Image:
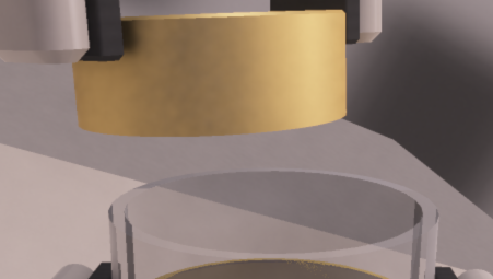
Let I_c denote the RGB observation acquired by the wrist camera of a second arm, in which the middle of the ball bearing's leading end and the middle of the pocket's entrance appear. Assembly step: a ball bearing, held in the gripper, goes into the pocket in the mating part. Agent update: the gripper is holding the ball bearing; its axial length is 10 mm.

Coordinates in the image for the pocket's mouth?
(273, 204)

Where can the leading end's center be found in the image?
(213, 116)

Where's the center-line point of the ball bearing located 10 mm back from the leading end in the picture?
(208, 18)

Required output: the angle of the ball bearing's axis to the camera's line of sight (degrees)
83 degrees

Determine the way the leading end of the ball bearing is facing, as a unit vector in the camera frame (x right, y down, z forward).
[0.03, 0.96, 0.26]

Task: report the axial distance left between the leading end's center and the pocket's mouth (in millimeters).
7.0 mm

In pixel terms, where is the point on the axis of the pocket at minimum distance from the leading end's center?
(274, 133)

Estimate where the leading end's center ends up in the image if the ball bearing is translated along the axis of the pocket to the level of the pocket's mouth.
(215, 181)

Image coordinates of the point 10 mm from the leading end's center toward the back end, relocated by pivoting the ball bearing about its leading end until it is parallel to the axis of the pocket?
(212, 18)

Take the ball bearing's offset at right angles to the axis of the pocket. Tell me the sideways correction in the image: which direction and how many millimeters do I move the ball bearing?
Right, 6.0 mm

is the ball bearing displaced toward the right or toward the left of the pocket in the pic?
toward the left

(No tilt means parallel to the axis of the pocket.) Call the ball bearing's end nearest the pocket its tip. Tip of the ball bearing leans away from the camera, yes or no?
No

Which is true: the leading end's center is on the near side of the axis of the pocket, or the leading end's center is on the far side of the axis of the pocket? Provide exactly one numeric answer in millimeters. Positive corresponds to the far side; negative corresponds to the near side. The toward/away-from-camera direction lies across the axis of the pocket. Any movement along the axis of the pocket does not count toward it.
9.5

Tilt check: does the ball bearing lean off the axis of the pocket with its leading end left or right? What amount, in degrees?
right, 2 degrees

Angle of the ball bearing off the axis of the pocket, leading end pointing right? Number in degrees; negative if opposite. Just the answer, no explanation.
2
